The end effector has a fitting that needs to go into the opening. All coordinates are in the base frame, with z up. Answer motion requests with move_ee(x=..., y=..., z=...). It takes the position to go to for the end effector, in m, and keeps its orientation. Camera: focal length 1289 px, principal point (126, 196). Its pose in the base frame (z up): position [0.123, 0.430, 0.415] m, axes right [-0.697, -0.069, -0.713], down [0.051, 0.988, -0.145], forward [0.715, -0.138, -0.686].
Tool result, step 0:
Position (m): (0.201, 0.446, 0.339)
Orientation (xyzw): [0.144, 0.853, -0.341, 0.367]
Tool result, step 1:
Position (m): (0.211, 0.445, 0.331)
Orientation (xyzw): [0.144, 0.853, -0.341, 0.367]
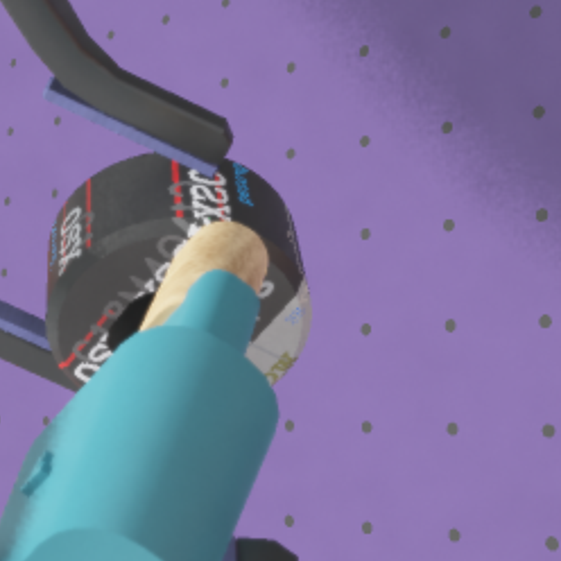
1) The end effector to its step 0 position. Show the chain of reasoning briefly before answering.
Now at (0.211, 0.445, 0.331)
Move by (-0.010, 0.001, 0.008)
x: 0.211 - 0.010 = 0.201
y: 0.445 + 0.001 = 0.446
z: 0.331 + 0.008 = 0.339
=> move_ee(x=0.201, y=0.446, z=0.339)
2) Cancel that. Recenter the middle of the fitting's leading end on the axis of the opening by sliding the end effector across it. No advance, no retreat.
move_ee(x=0.225, y=0.460, z=0.327)
